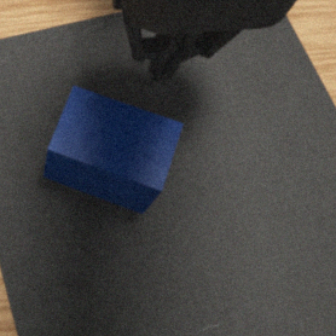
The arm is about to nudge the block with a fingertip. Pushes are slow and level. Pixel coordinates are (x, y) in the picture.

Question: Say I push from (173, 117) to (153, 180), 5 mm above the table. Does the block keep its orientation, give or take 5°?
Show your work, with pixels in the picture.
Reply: In the picture, it goes mostly down.
The center of mass is at (109, 151). Projected to the push's height, it's at (104, 162).
The push's line passes right of the center of mass.
Pushing down, right of the center of mass, turns it clockwise.
Answer: No.
